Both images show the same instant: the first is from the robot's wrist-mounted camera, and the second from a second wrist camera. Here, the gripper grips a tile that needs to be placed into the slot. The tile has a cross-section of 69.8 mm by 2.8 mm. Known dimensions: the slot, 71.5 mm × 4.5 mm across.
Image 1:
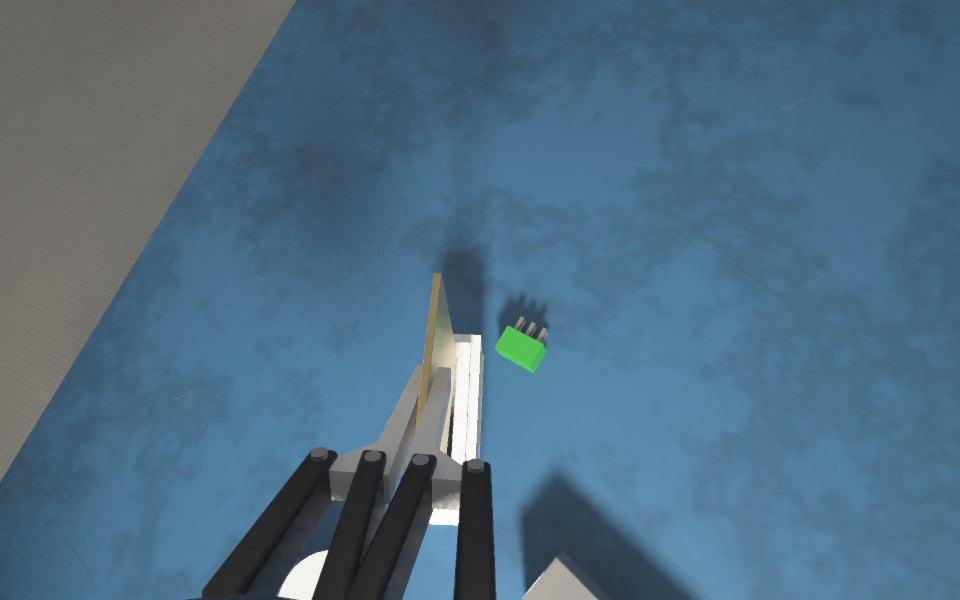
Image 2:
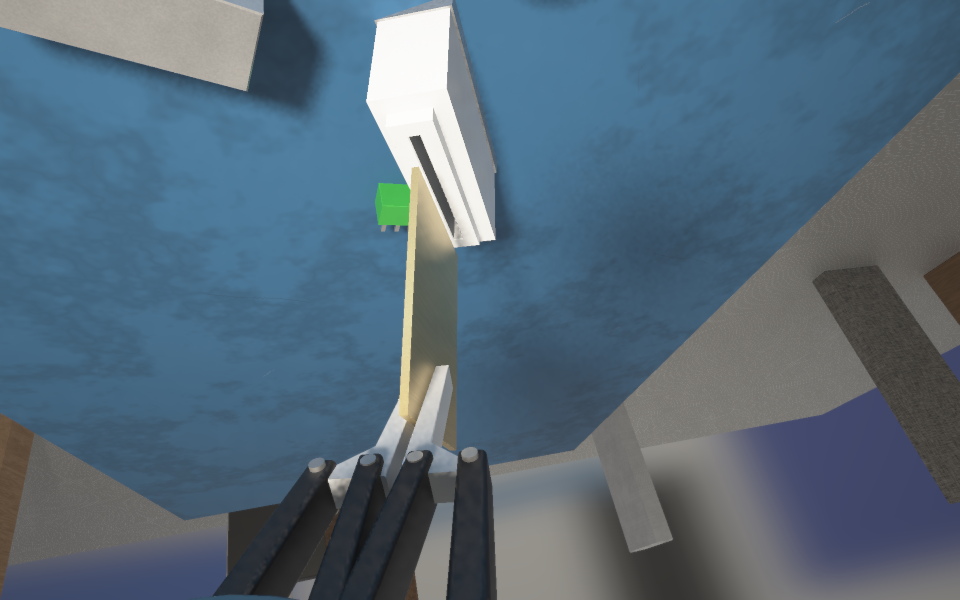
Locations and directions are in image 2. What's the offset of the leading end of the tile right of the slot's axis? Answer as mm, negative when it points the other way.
0

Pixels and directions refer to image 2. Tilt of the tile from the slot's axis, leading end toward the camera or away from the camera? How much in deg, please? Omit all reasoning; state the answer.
3.2 degrees toward

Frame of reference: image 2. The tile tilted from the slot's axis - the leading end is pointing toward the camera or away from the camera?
Toward

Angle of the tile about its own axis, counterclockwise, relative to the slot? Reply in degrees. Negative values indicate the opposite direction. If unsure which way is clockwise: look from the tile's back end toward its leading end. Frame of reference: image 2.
-1.9

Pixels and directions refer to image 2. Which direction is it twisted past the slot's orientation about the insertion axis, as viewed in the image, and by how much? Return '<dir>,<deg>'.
clockwise,1.9

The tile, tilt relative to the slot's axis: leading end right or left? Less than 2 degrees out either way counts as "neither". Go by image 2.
neither
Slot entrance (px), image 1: (449, 421)
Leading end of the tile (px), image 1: (447, 418)
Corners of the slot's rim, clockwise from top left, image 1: (449, 354), (457, 354), (449, 494), (440, 493)
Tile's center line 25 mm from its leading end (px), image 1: (443, 407)
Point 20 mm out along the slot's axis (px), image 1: (446, 415)
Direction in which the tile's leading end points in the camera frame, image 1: [0.02, 0.40, 0.92]
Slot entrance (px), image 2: (439, 194)
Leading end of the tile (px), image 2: (437, 217)
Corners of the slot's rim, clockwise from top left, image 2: (408, 137), (419, 136), (462, 238), (454, 239)
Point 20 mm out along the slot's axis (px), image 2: (437, 232)
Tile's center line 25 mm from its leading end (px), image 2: (436, 268)
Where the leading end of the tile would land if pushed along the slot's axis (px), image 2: (438, 194)
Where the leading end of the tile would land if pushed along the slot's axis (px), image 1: (449, 422)
